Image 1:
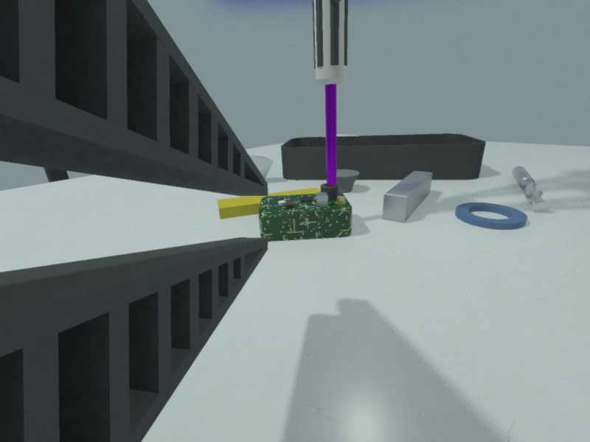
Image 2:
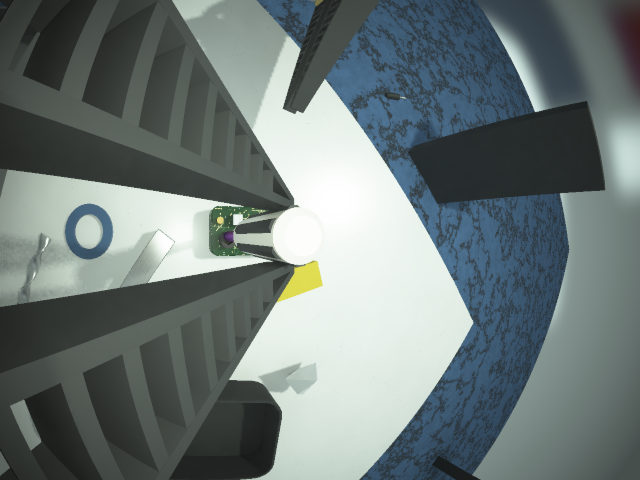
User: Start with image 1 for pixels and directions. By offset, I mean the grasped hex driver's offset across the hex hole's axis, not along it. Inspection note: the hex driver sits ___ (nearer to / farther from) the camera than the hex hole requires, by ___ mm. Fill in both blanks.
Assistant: Nearer to, 2.9 mm
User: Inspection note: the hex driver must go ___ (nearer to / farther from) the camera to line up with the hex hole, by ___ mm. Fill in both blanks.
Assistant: Farther from, 2.9 mm
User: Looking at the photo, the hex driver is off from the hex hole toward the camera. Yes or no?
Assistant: Yes
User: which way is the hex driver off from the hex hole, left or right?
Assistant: right
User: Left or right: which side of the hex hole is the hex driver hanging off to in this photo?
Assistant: right
